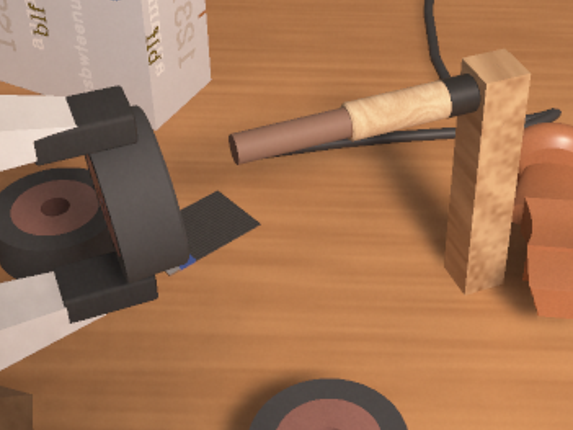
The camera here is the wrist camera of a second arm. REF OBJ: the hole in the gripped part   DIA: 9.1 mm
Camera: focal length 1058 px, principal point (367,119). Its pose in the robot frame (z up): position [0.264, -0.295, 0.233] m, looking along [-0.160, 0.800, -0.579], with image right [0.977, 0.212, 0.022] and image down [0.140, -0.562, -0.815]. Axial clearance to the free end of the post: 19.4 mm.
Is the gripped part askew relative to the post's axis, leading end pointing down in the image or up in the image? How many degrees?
Up, 4.1°
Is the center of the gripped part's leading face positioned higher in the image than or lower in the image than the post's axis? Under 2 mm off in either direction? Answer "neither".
Lower
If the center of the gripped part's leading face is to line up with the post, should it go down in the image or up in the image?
Up
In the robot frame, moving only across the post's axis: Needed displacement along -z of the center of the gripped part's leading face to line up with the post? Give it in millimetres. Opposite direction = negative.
-2.1
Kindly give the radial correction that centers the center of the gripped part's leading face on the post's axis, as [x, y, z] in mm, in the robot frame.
[-2.3, 3.1, 2.1]
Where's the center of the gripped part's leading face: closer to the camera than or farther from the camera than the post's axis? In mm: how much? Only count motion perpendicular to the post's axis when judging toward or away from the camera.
Closer, 1.7 mm
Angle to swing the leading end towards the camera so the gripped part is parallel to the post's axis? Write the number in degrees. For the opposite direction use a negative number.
-3.0
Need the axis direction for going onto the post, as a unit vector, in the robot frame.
[0.81, 0.59, 0.00]
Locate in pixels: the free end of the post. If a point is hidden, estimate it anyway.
(233,149)
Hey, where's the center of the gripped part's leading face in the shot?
(163,183)
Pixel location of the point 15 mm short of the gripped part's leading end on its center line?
(102,202)
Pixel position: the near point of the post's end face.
(237,148)
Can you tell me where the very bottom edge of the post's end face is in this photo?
(237,165)
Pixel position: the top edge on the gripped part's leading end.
(137,104)
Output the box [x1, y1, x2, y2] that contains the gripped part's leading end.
[137, 104, 190, 262]
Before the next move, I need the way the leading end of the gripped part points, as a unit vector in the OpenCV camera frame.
[0.91, -0.29, 0.29]
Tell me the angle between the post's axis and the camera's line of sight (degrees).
77.3°
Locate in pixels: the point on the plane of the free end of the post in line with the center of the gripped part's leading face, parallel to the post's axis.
(238,164)
